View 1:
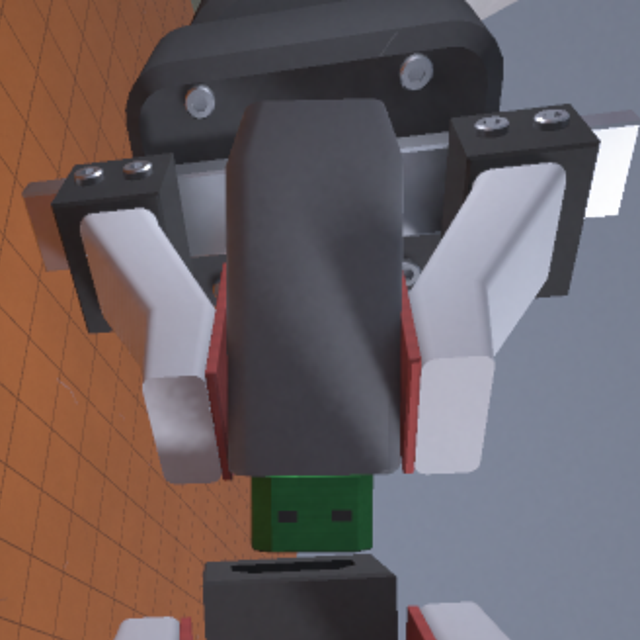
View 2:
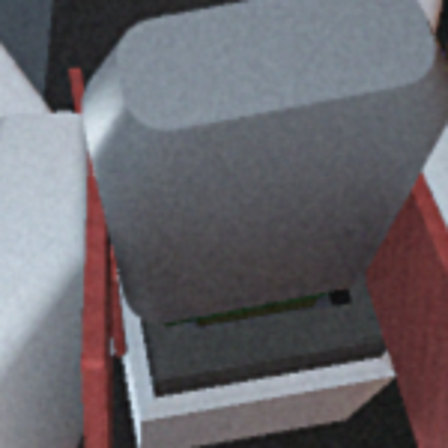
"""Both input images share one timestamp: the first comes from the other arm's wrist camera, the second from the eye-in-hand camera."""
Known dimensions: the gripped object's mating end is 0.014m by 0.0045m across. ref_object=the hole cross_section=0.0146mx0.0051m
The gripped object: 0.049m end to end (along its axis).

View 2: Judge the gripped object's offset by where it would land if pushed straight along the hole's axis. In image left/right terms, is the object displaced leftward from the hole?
Yes
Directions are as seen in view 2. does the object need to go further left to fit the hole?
no
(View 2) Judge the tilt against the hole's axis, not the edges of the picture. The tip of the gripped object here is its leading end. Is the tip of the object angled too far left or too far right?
Too far right
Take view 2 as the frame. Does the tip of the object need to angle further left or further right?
Further left
